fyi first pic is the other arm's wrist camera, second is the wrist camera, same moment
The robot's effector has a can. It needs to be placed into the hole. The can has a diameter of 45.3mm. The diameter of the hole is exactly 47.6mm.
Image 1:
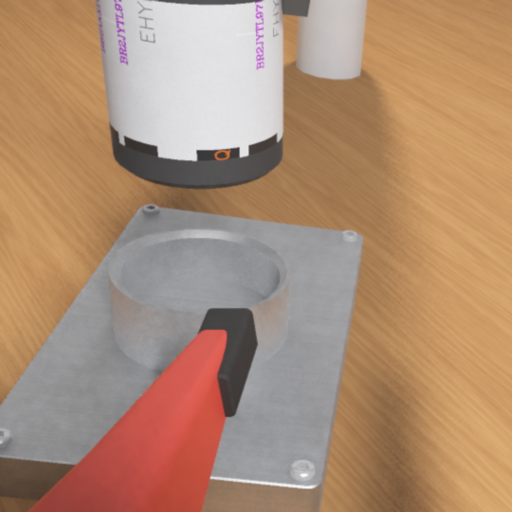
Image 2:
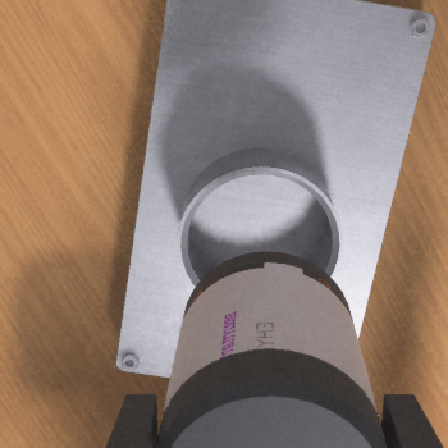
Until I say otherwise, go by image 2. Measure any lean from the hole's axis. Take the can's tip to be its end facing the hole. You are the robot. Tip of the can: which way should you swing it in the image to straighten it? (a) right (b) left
b

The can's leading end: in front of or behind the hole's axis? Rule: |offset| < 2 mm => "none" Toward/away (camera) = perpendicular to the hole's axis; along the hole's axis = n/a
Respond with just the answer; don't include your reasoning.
behind
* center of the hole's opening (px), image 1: [202, 267]
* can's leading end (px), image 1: [200, 158]
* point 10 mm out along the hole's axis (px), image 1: [202, 238]
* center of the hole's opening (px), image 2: [260, 246]
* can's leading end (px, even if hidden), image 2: [267, 325]
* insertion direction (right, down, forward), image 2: [0.00, -0.26, 0.97]
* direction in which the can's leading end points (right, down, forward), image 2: [0.04, -0.26, 0.97]
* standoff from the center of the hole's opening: 38.5 mm
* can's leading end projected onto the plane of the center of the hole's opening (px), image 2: [260, 263]
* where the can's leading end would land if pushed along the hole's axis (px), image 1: [201, 277]

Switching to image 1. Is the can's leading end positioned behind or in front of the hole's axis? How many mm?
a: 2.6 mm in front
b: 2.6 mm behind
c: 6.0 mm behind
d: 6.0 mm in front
d
